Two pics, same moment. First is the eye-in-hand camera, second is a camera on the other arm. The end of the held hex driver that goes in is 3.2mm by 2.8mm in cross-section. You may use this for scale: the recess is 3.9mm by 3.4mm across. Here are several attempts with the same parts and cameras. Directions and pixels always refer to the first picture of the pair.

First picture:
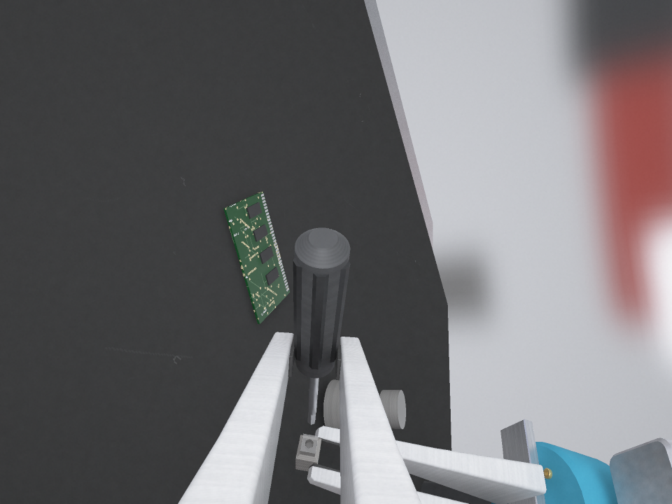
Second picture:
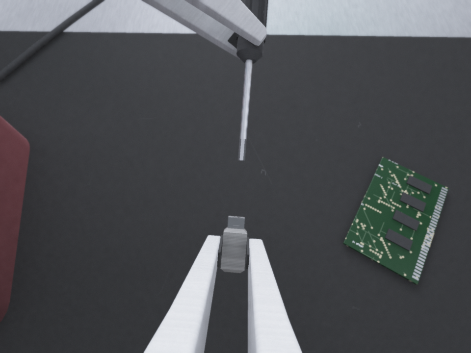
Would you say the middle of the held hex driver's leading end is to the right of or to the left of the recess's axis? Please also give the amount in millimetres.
Right, 0.2 mm
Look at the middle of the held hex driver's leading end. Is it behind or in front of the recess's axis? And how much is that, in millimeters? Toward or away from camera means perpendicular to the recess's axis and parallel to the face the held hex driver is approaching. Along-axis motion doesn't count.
Behind, 0.1 mm
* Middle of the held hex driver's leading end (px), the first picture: (311,421)
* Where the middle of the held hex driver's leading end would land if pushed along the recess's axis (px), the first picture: (309,443)

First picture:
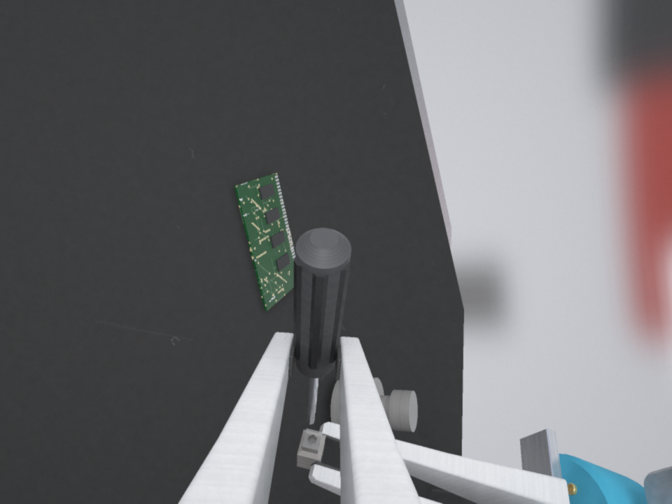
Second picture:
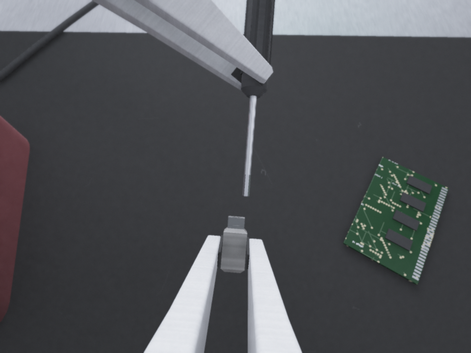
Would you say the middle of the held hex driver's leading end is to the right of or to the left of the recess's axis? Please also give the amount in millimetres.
Left, 1.2 mm
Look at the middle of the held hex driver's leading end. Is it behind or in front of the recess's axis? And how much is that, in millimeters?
Behind, 3.7 mm
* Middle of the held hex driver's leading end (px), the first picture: (310,420)
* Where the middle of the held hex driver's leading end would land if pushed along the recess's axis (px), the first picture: (310,429)

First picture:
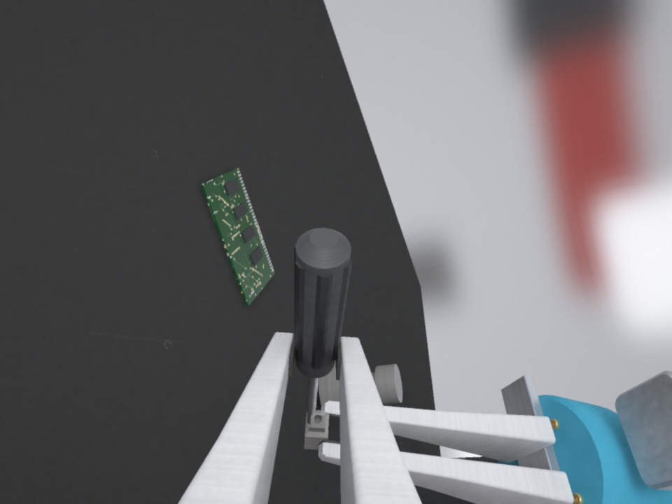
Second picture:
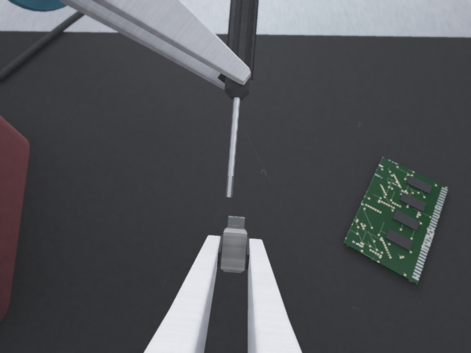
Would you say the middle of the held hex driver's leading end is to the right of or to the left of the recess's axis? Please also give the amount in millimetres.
Left, 2.8 mm
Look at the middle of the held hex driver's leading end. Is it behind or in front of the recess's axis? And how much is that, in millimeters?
In front, 4.4 mm
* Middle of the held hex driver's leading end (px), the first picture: (310,420)
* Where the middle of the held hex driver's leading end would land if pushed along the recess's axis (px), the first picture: (310,428)

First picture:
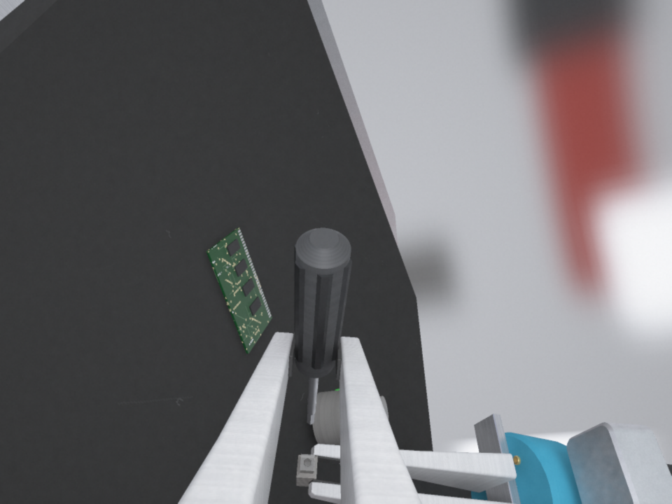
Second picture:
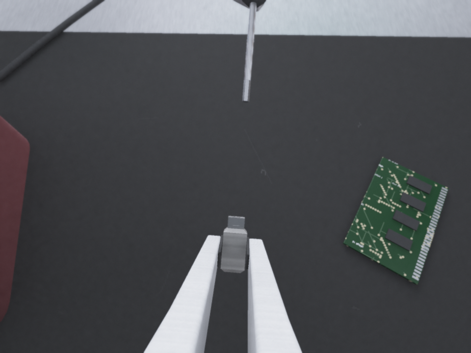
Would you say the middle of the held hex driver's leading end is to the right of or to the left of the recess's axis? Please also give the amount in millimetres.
0.0 mm
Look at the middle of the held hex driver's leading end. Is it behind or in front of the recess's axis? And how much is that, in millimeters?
0.0 mm
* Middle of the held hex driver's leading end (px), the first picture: (310,420)
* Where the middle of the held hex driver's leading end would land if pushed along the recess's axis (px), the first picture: (307,462)

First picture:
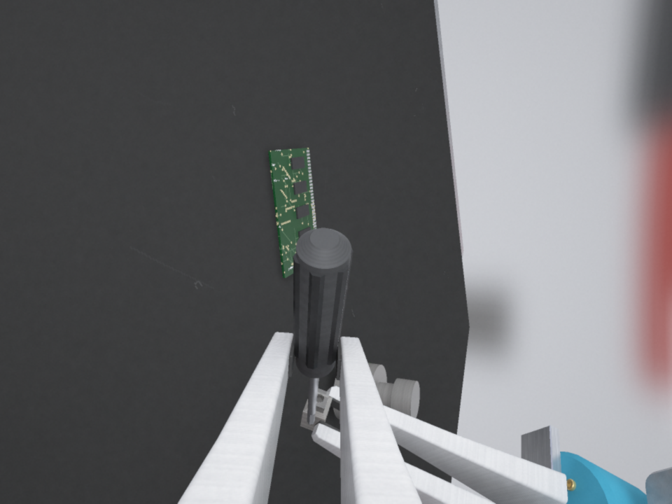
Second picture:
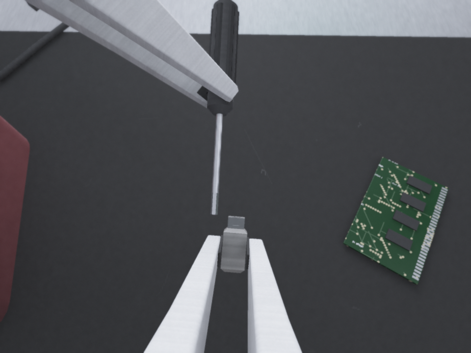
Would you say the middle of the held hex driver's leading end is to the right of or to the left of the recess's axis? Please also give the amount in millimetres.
Left, 1.3 mm
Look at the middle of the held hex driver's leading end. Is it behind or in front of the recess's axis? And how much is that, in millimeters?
In front, 10.3 mm
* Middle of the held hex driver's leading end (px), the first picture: (310,420)
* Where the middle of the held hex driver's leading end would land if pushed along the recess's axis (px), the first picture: (310,421)

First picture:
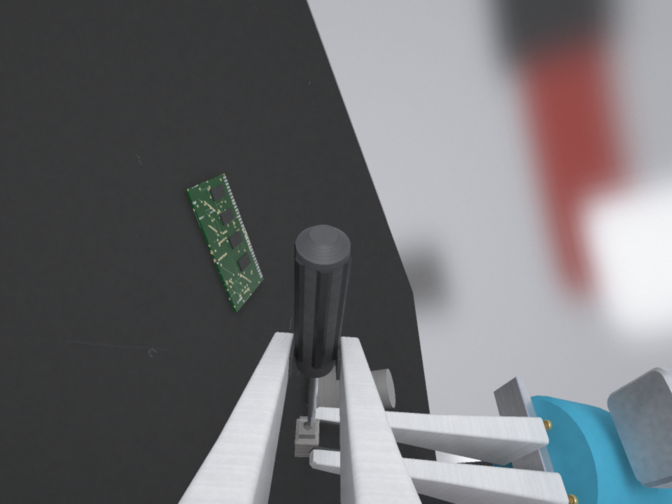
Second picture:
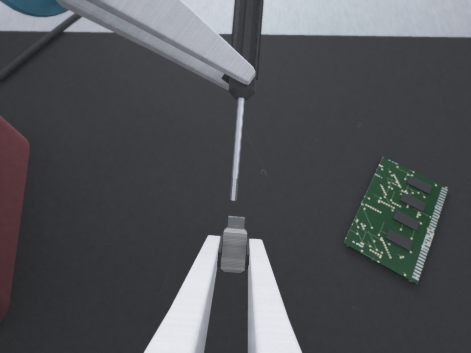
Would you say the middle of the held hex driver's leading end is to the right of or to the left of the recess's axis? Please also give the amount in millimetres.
Right, 1.2 mm
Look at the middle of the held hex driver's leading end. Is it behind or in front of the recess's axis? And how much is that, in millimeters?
In front, 2.1 mm
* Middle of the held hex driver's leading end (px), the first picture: (310,423)
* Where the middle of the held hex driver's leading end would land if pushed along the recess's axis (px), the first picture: (310,430)
